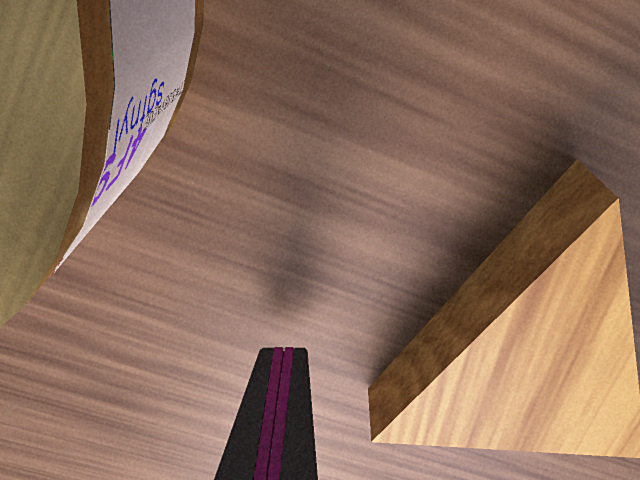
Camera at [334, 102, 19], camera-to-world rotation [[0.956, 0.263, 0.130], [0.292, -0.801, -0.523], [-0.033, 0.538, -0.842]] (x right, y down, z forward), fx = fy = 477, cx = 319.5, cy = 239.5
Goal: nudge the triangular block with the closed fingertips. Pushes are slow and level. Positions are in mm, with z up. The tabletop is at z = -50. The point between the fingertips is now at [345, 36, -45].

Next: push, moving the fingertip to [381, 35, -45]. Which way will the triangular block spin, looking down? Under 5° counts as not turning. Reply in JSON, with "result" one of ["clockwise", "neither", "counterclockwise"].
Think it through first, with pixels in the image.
The push goes from [284, 355] to [460, 401].
In the image, it goes mostly right.
The center of mass is at [524, 358]. Projected to the push's height, it's at [522, 353].
The push's line passes below the center of mass.
Pushing right, below the center of mass, turns it counterclockwise.
Answer: {"result": "counterclockwise"}
